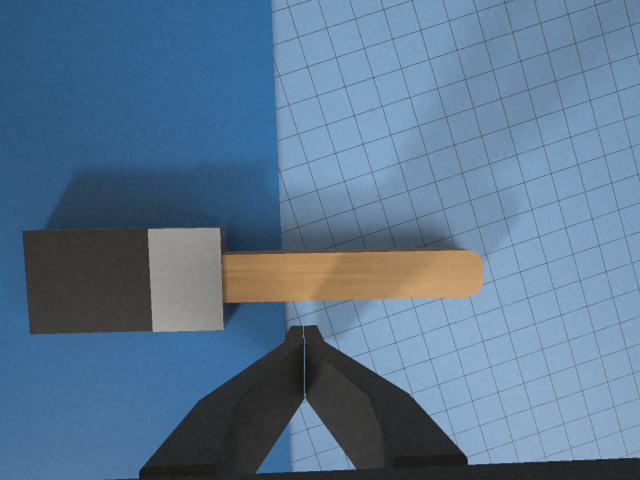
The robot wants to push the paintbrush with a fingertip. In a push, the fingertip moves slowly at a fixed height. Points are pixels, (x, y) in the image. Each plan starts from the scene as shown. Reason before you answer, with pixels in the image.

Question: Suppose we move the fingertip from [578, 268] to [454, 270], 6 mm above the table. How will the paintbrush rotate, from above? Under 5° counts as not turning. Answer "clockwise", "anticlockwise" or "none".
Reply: Center of mass: [226, 276]
The line of the push goes through the center of mass.
That leaves almost no lever to turn it.
Answer: none

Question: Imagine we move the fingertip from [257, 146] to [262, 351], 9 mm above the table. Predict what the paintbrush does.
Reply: Center of mass: [226, 276]
Looking along the push, its line passes 13 mm left of the center of mass.
Pushing on the left turns it clockwise.
Answer: It slides, and turns clockwise by about 35° (seen from above).

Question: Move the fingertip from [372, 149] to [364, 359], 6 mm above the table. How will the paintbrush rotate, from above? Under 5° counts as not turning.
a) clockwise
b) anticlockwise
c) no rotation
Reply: Center of mass: [226, 276]
Looking along the push, its line passes 55 mm left of the center of mass.
Pushing on the left turns it clockwise.
Answer: a

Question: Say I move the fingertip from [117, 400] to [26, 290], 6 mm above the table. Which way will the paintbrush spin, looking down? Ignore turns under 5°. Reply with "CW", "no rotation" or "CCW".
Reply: Center of mass: [226, 276]
Looking along the push, its line passes 64 mm left of the center of mass.
Pushing on the left turns it clockwise.
Answer: CW

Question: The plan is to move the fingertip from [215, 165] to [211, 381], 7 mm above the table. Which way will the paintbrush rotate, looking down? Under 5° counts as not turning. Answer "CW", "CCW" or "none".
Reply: Center of mass: [226, 276]
Looking along the push, its line passes 5 mm right of the center of mass.
Pushing on the right turns it counterclockwise.
Answer: CCW

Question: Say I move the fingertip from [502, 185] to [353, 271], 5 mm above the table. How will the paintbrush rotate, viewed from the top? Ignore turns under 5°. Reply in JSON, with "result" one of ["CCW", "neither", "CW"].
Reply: Center of mass: [226, 276]
Looking along the push, its line passes 24 mm left of the center of mass.
Pushing on the left turns it clockwise.
Answer: {"result": "CW"}
